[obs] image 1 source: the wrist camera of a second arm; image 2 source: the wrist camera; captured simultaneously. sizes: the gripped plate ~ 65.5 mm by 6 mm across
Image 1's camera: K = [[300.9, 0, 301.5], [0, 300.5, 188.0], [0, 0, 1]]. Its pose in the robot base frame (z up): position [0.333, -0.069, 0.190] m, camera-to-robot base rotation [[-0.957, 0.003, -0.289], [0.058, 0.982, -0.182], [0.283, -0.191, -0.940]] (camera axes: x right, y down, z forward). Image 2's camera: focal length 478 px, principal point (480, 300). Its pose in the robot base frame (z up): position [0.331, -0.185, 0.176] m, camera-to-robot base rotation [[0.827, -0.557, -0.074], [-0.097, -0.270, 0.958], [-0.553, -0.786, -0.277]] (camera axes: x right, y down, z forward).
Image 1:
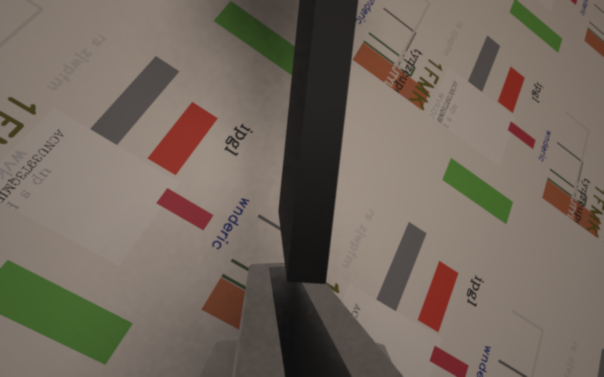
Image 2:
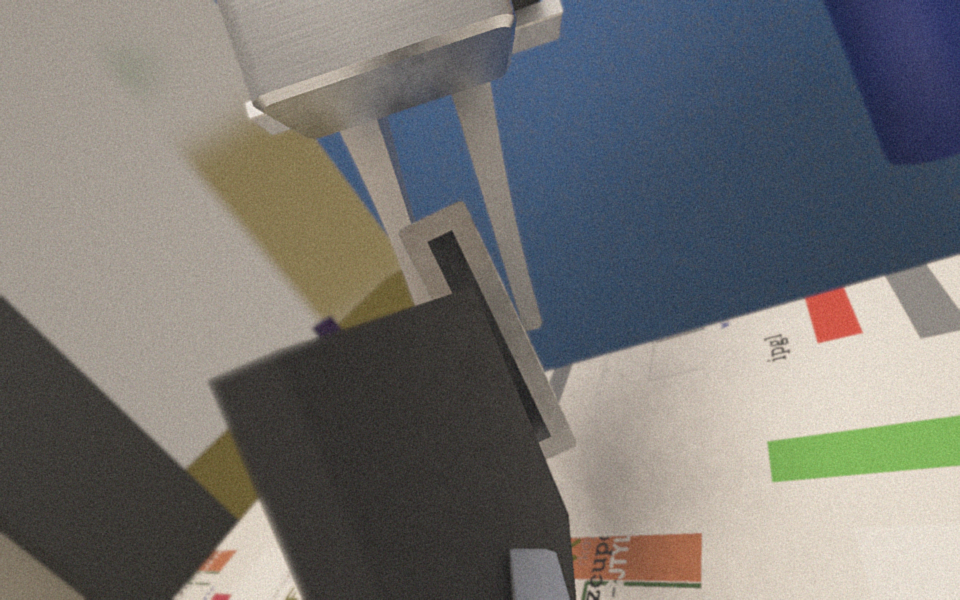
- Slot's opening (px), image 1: (292, 300)
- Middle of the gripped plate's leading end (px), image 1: (292, 233)
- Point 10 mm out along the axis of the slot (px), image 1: (291, 252)
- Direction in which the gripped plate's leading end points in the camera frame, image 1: [-0.10, 0.99, 0.07]
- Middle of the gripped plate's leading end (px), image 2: (510, 404)
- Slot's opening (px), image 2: (491, 342)
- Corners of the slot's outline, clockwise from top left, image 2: (426, 241), (452, 229), (551, 436), (527, 447)
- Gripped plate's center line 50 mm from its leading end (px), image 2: (488, 494)
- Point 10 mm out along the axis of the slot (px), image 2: (492, 351)
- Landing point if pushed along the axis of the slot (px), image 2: (507, 388)
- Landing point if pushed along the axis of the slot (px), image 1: (292, 281)
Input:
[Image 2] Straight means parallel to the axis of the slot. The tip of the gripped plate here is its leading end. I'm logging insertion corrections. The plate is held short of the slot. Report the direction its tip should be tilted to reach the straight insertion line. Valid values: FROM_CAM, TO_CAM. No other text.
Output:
TO_CAM
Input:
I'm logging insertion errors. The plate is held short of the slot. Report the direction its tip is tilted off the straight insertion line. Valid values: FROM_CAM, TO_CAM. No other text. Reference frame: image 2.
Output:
FROM_CAM
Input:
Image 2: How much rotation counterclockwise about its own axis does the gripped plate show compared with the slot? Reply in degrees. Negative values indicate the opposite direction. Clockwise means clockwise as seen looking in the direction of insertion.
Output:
-2
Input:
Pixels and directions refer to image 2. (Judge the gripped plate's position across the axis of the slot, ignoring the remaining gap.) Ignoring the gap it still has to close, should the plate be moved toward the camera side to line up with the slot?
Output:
Yes
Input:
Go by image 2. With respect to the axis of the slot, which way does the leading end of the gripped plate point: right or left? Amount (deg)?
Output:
Right, 8°
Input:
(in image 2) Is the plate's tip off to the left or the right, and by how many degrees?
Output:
The right, 8°
